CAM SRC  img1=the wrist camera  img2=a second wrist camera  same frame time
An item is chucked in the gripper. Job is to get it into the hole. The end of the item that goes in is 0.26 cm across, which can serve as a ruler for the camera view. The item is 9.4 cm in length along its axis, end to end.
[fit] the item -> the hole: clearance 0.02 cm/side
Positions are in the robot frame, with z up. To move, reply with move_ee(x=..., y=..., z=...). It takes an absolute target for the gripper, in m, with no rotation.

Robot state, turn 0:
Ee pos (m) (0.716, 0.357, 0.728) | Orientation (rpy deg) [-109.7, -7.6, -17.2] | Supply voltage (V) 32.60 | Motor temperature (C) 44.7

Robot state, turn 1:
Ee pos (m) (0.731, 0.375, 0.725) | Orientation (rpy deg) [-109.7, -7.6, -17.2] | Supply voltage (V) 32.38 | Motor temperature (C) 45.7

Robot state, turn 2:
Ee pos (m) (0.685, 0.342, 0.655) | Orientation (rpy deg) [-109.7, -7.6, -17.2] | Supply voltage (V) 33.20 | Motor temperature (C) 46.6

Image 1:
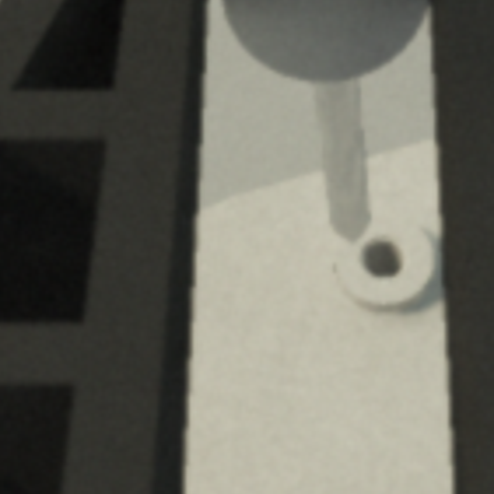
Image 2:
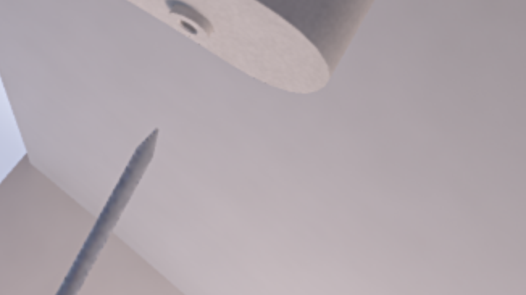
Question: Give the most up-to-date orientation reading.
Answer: [-109.7, -7.6, -17.2]
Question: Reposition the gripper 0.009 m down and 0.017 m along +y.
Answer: move_ee(x=0.685, y=0.359, z=0.646)
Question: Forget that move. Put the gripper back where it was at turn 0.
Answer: move_ee(x=0.716, y=0.357, z=0.728)
